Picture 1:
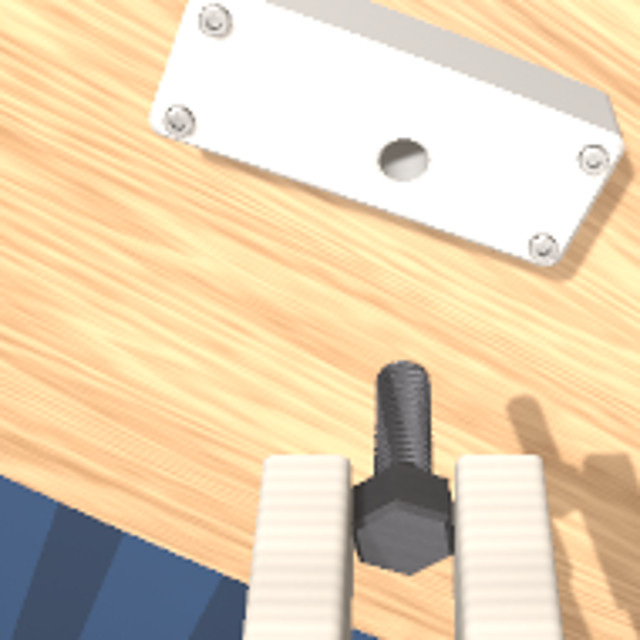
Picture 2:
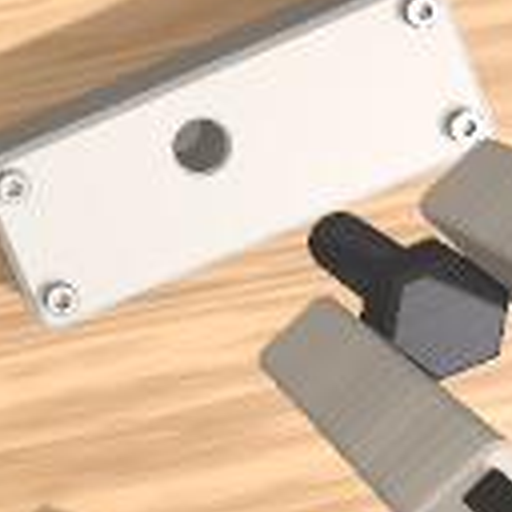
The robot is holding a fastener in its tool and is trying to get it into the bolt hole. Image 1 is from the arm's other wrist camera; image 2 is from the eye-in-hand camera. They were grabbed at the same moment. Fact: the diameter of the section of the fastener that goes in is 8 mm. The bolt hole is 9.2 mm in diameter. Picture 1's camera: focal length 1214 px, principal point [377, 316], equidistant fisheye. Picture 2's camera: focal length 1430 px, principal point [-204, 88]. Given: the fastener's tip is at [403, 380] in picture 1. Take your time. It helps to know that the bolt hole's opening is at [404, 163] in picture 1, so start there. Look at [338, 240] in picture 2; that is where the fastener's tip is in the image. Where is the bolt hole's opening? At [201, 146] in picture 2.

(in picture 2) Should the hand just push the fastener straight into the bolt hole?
Yes. It's lined up and straight, so push it straight in.
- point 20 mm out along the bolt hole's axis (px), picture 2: [237, 171]
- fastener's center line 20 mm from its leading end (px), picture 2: [404, 287]
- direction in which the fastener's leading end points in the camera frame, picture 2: [0.00, -0.16, 0.99]
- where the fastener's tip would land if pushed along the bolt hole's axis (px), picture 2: [201, 145]
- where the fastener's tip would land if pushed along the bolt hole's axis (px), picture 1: [403, 163]
